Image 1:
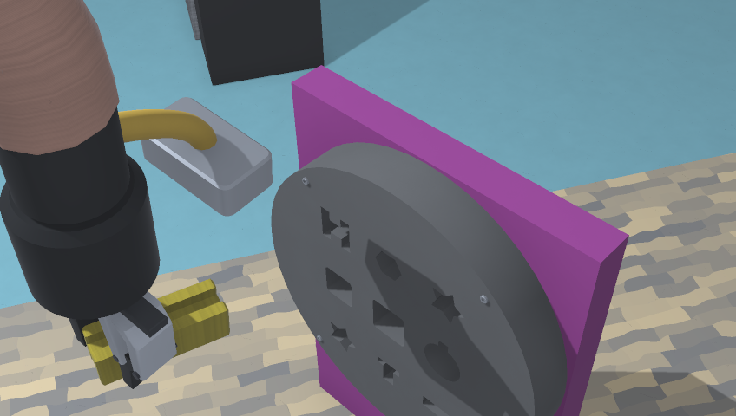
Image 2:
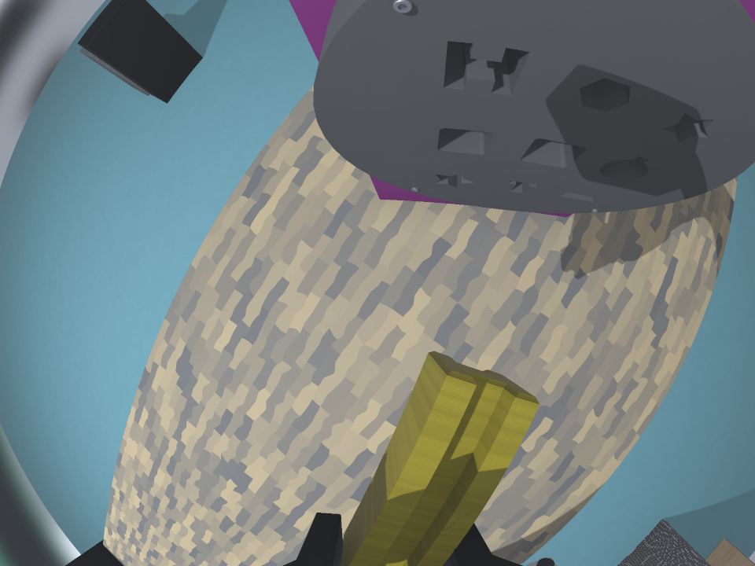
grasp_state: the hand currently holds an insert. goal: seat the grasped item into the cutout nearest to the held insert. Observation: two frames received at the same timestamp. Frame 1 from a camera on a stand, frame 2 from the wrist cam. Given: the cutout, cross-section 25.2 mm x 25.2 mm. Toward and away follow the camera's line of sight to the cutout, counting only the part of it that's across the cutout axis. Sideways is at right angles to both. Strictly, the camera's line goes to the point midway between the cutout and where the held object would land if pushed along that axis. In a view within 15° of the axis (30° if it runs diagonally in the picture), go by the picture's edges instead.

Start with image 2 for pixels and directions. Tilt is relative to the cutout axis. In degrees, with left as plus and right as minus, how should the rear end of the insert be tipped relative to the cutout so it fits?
-15°
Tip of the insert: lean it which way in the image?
Left
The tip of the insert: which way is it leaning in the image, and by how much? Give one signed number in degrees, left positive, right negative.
-15°
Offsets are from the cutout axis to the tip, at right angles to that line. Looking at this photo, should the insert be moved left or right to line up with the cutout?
It should be moved left.
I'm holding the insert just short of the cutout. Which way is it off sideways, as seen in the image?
Right.
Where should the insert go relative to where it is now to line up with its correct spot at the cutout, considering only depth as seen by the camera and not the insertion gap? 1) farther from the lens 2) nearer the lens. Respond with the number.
1
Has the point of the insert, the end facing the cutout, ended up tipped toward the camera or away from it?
Away from it
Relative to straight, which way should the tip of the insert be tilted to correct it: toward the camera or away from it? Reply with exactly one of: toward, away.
toward
